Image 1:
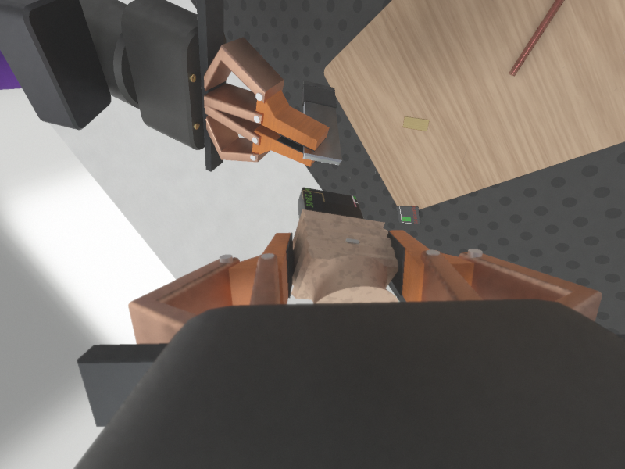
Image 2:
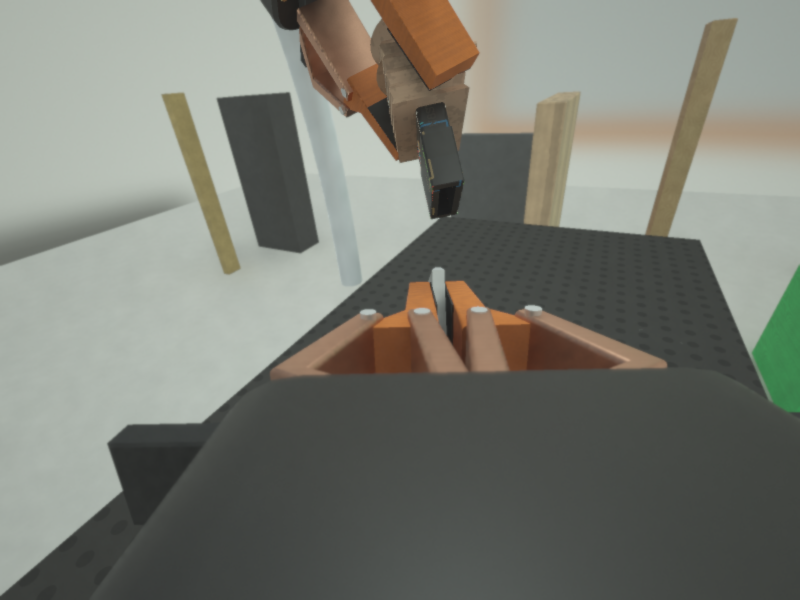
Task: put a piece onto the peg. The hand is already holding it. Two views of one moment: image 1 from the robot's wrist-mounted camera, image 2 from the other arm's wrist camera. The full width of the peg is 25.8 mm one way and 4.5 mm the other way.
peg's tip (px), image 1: [322, 160]
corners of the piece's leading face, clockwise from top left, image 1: [302, 186], [356, 196], [348, 212], [297, 204]
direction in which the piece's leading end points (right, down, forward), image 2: [0.19, 0.97, -0.16]
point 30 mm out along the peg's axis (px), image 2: [433, 202]

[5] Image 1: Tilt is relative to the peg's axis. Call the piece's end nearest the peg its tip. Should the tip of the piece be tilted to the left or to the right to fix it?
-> The tip should be tilted to the right.

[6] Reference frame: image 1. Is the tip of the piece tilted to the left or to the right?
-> The tip is tilted to the left.
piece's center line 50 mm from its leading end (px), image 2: [422, 98]
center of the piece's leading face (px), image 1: [326, 200]
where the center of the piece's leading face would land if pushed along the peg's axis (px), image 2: [448, 274]
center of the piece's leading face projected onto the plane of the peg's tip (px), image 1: [324, 168]
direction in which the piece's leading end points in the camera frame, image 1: [-0.10, -0.67, 0.73]

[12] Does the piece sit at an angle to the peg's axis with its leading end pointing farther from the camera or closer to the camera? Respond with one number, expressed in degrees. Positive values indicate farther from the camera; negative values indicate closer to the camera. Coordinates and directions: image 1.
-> 8

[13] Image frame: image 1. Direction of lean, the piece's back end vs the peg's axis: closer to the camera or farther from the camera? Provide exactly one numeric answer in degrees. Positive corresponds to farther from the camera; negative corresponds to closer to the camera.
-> -8
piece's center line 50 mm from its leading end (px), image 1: [340, 260]
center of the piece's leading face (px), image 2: [445, 202]
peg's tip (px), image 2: [435, 273]

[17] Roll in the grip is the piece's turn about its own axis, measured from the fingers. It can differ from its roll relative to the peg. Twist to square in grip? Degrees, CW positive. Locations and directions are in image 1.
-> -17°

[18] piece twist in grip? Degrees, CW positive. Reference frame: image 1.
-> +17°

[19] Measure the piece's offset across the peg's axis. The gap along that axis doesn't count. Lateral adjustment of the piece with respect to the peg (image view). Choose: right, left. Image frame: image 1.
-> Left

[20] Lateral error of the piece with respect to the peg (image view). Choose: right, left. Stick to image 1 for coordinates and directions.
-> Right

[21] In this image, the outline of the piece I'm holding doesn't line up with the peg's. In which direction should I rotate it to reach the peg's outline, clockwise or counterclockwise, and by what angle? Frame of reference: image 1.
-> Counterclockwise, 2°.

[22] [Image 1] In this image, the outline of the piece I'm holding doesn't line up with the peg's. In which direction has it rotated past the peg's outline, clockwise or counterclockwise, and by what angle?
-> Clockwise, 2°.

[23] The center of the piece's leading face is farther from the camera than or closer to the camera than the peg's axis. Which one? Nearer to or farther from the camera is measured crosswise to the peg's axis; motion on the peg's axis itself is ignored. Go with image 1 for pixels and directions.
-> farther

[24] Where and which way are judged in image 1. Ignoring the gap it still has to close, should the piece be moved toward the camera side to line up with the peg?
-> Yes

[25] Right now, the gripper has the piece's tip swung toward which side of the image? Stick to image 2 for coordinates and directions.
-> Right

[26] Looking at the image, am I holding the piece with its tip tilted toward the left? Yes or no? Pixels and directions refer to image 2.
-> No

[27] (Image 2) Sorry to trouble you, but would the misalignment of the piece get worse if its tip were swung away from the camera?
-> No

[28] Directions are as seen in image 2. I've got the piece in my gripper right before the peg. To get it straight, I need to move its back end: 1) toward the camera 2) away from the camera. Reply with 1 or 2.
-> 1
